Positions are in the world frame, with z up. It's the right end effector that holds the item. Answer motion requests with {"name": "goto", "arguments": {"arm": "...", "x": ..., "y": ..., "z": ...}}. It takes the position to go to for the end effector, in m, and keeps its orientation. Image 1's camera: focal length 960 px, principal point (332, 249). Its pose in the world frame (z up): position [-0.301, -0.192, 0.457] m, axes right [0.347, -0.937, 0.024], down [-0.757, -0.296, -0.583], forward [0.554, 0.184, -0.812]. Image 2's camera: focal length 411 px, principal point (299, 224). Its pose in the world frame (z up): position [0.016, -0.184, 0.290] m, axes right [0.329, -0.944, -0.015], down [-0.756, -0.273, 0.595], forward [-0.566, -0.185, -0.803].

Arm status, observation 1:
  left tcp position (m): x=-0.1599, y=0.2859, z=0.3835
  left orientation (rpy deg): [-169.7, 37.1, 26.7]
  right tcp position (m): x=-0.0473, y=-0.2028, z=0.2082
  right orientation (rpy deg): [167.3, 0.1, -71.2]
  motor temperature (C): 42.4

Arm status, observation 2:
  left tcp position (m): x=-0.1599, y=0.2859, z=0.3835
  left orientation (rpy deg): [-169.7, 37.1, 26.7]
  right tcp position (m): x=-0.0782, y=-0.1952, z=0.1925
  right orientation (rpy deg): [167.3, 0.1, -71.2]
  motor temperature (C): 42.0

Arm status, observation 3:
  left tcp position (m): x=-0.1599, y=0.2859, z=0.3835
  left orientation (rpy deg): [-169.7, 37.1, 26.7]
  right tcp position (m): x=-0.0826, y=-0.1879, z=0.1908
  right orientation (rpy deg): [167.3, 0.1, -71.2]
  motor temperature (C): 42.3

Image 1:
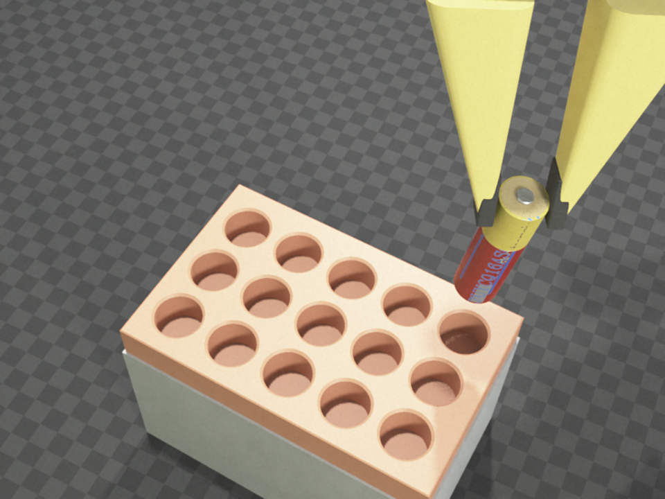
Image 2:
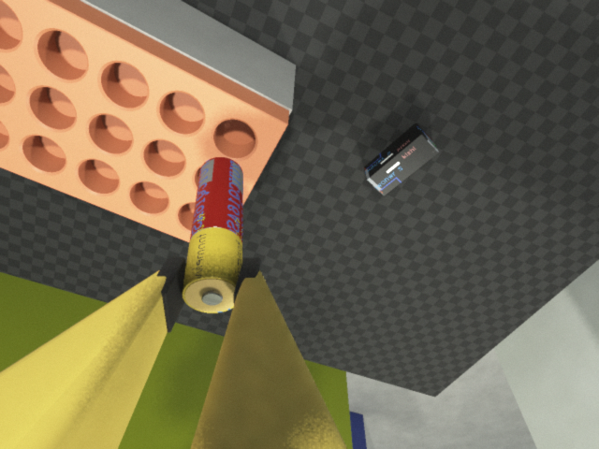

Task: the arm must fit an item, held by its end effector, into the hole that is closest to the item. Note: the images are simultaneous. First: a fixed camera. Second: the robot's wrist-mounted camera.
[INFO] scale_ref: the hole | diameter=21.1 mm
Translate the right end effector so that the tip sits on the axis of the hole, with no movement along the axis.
{"name": "goto", "arguments": {"arm": "right", "x": -0.0835, "y": -0.1883, "z": 0.1908}}
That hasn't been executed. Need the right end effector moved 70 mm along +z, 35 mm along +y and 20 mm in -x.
{"name": "goto", "arguments": {"arm": "right", "x": -0.1026, "y": -0.1529, "z": 0.2608}}
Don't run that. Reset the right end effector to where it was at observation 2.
{"name": "goto", "arguments": {"arm": "right", "x": -0.0782, "y": -0.1952, "z": 0.1925}}
